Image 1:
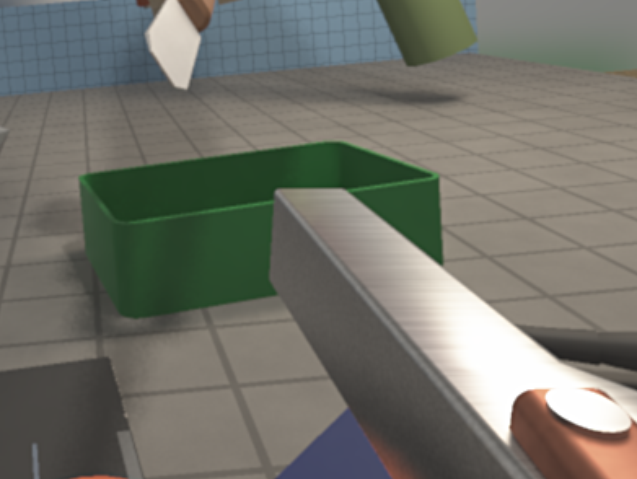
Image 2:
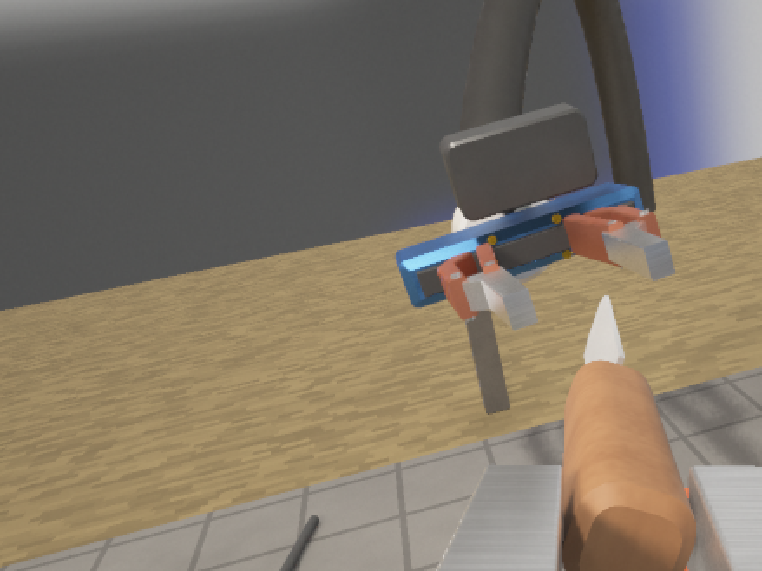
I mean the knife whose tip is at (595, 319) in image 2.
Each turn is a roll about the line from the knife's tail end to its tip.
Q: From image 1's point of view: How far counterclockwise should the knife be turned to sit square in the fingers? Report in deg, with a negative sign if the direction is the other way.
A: -17
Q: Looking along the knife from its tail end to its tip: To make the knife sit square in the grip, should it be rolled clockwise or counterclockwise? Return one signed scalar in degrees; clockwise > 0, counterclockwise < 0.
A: -17
